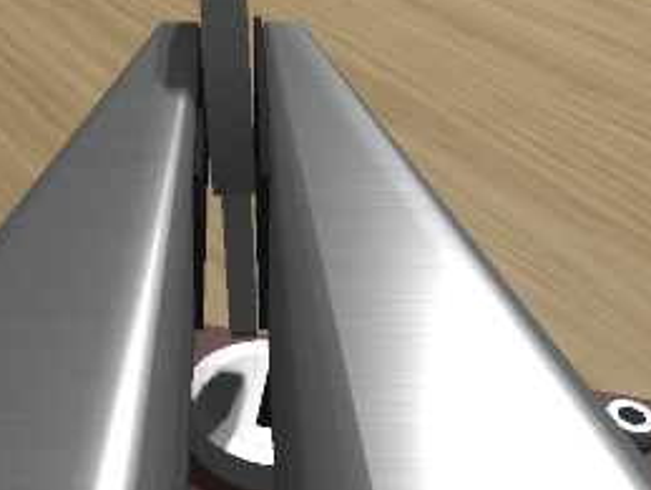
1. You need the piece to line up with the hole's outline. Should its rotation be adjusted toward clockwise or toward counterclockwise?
It should be adjusted toward clockwise.

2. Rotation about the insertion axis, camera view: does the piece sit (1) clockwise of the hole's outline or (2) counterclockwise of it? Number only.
2

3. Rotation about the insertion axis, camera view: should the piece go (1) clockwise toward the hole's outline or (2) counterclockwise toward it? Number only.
1

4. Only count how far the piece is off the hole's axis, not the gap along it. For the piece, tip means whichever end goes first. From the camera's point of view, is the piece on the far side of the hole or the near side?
The far side

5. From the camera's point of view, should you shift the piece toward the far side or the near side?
The near side

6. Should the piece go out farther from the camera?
No

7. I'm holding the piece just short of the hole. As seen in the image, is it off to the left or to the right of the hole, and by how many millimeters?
To the left, 4 mm

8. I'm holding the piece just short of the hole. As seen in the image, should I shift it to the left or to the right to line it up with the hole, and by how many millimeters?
To the right, 4 mm

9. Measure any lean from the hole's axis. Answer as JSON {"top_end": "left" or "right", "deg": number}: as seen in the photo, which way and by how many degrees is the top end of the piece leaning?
{"top_end": "left", "deg": 8}

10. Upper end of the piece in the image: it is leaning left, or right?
left
